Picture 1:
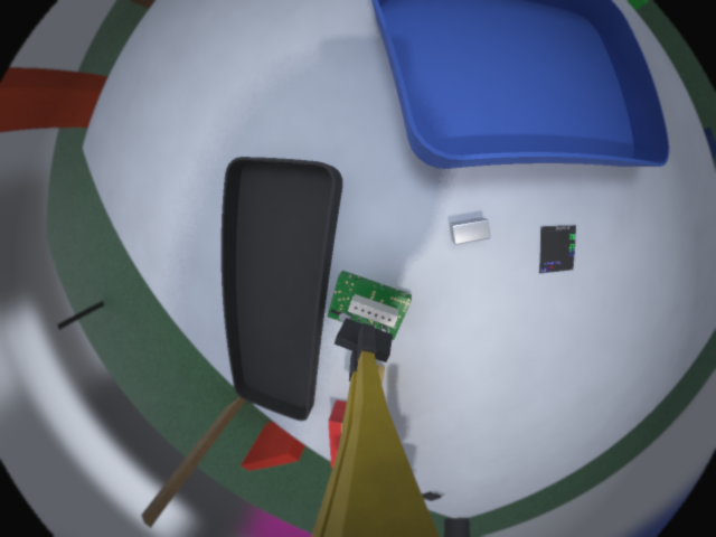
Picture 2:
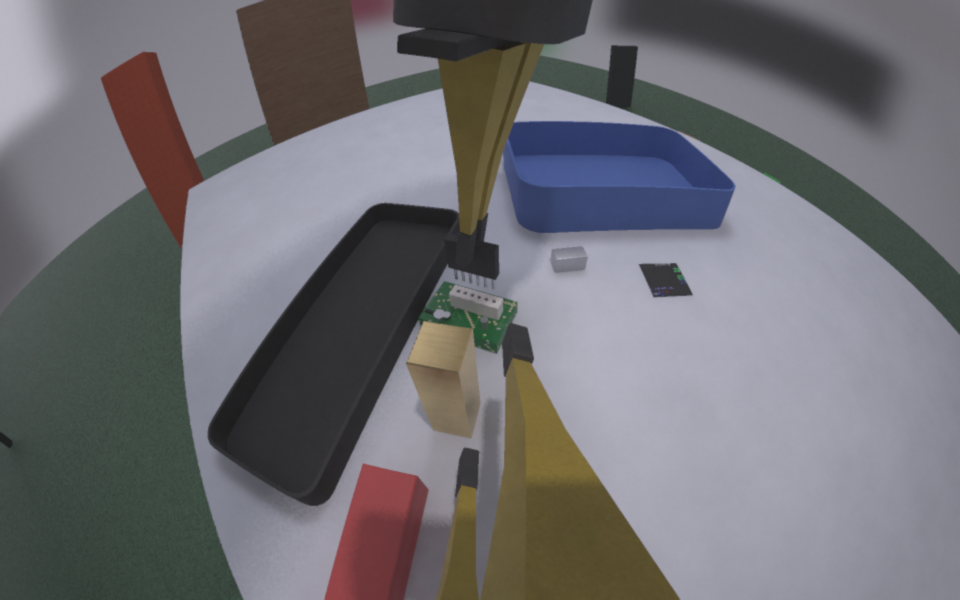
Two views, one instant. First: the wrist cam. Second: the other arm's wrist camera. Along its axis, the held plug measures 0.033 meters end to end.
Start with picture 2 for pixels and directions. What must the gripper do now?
It's lined up and straight, so guide it straight in.
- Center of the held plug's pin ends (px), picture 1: [370, 321]
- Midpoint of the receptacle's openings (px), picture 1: [372, 314]
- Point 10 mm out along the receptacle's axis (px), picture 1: [370, 321]
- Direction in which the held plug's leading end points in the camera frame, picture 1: [0.20, -0.29, 0.93]
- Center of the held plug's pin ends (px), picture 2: [474, 283]
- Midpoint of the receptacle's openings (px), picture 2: [475, 296]
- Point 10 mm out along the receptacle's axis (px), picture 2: [474, 285]
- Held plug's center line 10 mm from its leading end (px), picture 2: [473, 271]
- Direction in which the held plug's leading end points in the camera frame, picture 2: [0.06, 0.67, 0.74]
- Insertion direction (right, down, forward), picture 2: [0.05, 0.68, 0.74]
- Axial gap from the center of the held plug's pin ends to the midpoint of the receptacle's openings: 11.3 mm
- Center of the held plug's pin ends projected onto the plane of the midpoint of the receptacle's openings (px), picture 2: [475, 295]
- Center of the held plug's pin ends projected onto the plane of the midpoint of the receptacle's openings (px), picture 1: [372, 314]
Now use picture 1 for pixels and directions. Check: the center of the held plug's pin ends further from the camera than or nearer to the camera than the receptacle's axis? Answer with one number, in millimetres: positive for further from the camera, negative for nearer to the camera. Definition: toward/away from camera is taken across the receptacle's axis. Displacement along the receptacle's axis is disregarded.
-0.2
